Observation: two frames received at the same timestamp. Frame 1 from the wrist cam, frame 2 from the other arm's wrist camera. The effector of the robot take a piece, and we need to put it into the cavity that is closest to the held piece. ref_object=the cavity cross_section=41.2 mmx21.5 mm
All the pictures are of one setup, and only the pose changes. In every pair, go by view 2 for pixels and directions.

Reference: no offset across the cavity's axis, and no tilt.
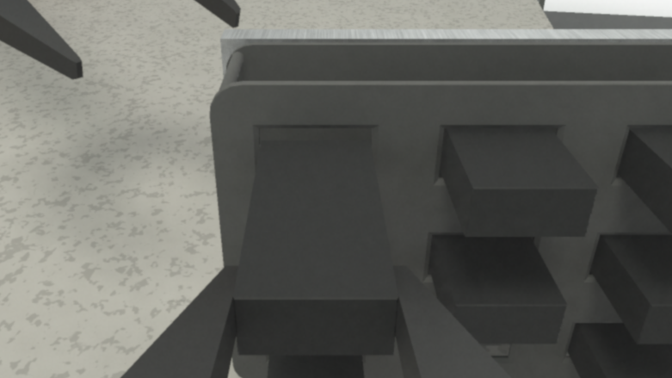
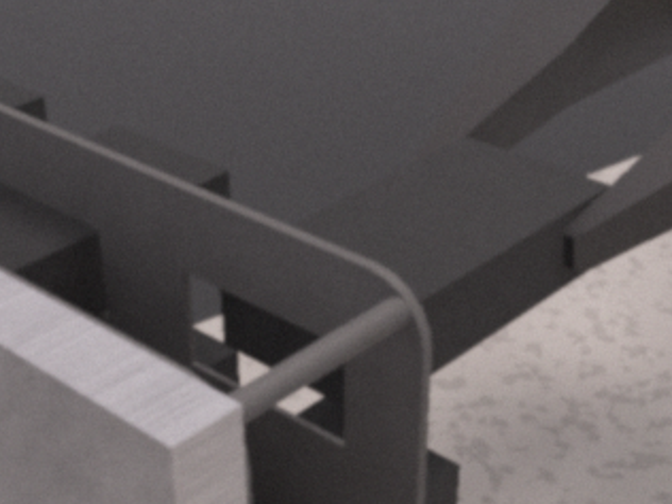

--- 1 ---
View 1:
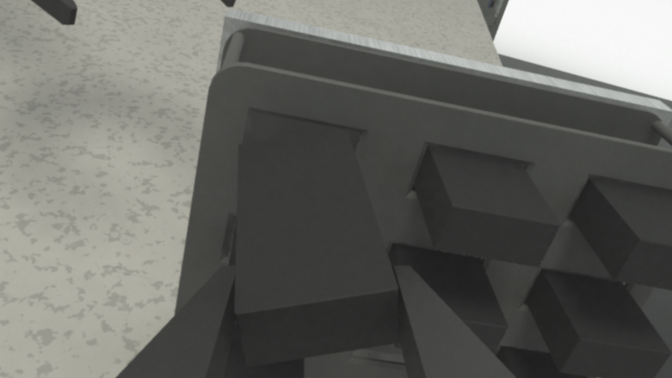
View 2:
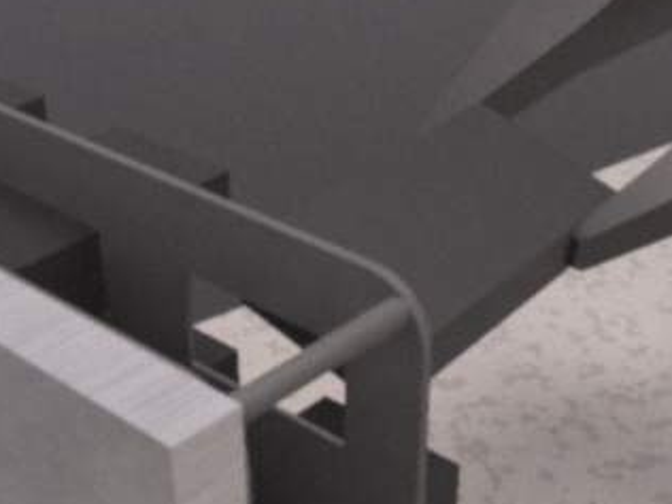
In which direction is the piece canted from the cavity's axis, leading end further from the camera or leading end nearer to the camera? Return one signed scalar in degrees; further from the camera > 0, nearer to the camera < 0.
-4

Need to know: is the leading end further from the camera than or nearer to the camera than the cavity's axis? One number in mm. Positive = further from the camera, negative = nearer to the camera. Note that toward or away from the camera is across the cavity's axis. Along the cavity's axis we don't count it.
-3.0

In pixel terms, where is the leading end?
[322, 324]

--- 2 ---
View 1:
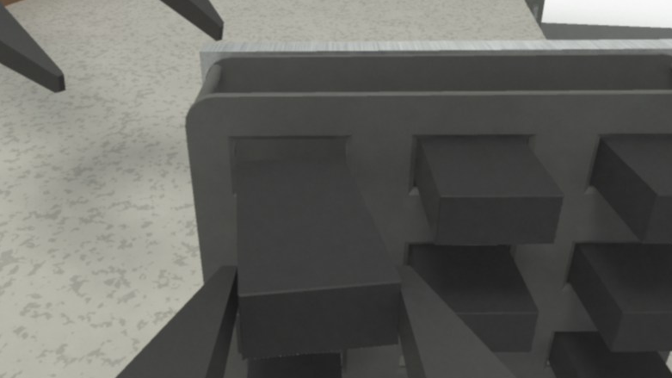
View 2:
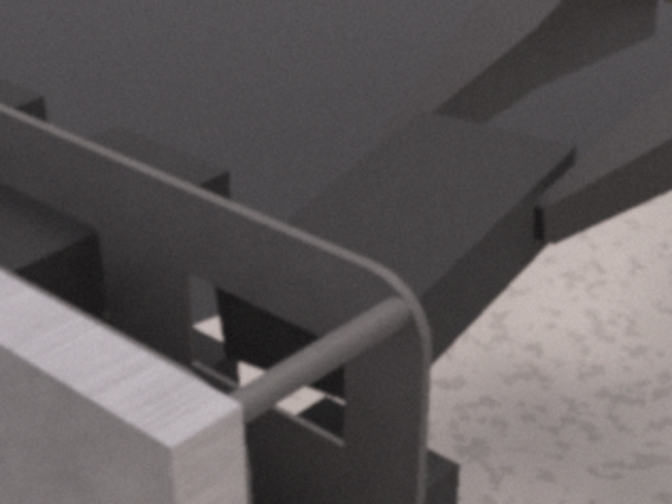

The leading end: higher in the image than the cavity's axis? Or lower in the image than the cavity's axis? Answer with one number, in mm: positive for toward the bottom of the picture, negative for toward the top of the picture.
2.0

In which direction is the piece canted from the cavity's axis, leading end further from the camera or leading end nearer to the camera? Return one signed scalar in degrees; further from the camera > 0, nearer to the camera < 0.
-2

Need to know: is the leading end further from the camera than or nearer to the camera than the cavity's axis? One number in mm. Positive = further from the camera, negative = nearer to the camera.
1.8

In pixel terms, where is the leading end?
[295, 348]

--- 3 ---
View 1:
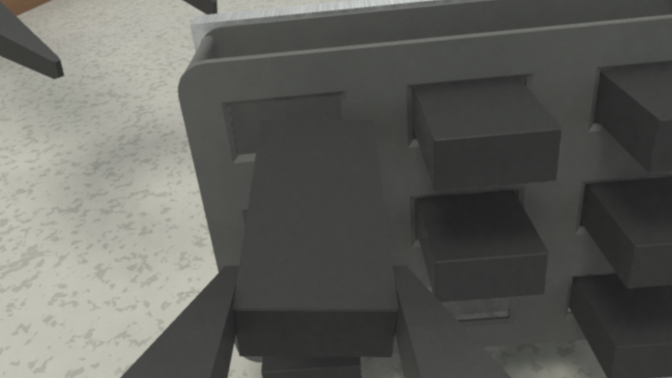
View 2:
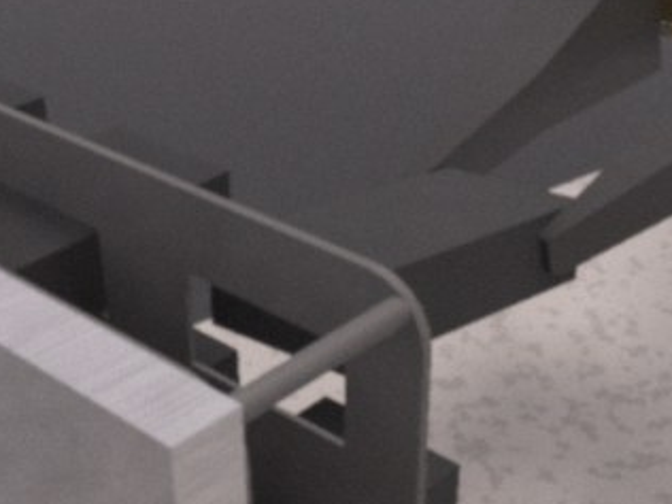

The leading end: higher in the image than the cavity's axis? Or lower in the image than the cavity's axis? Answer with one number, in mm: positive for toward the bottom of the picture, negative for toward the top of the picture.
-7.1

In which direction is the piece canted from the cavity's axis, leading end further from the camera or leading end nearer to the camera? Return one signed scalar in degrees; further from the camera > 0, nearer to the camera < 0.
-5

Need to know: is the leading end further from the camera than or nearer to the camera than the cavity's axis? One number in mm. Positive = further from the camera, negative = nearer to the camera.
8.4

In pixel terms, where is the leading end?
[274, 306]

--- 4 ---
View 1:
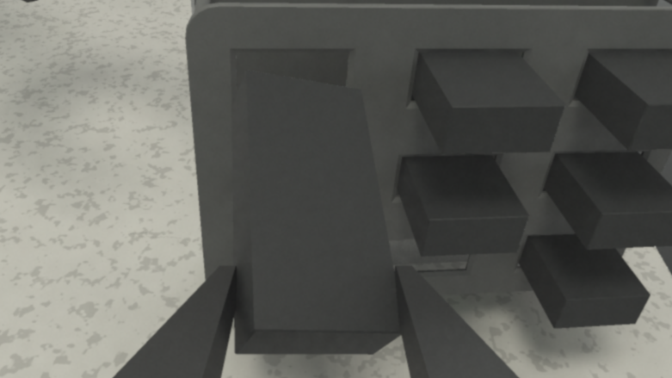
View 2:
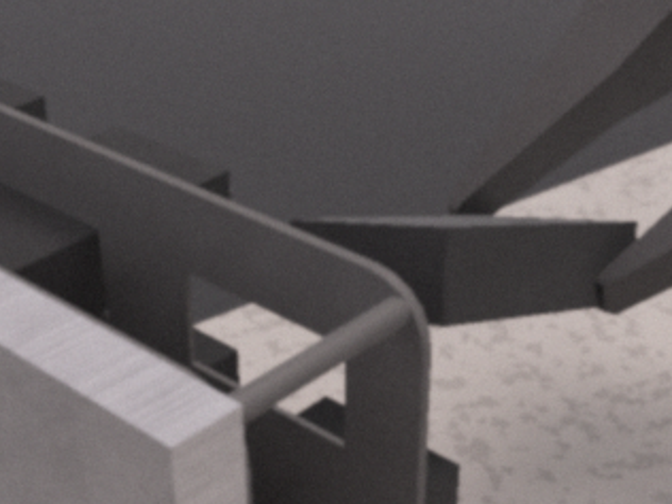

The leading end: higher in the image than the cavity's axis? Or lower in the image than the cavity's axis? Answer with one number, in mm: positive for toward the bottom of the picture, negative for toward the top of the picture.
-4.5

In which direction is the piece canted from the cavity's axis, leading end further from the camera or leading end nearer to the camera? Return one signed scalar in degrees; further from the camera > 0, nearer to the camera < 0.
-15

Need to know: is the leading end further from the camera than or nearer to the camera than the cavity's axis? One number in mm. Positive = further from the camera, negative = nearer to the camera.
-5.2

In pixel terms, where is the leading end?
[362, 271]

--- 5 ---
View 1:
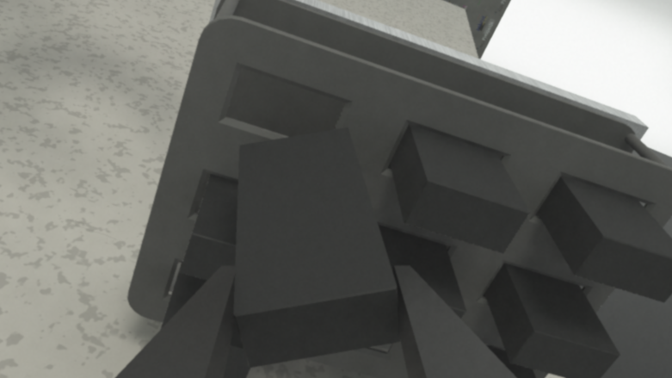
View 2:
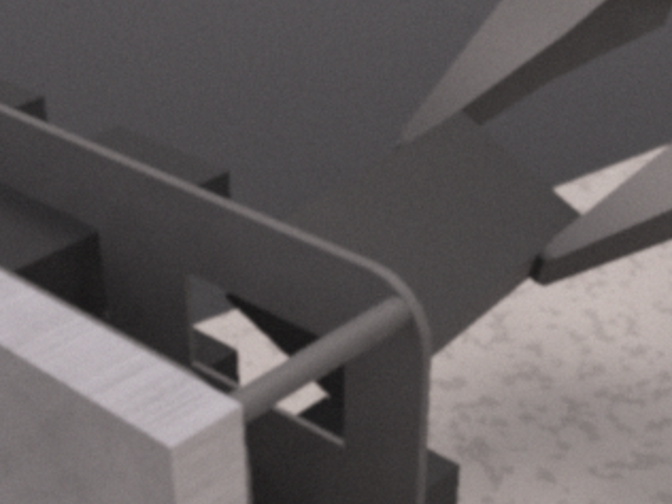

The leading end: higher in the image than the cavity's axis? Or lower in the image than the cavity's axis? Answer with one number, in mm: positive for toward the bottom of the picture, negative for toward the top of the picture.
0.0

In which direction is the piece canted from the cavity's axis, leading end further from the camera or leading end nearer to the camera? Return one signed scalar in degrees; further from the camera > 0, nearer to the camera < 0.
-4

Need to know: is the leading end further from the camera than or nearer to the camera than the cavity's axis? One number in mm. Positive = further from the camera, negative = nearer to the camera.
11.3

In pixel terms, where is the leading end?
[303, 332]
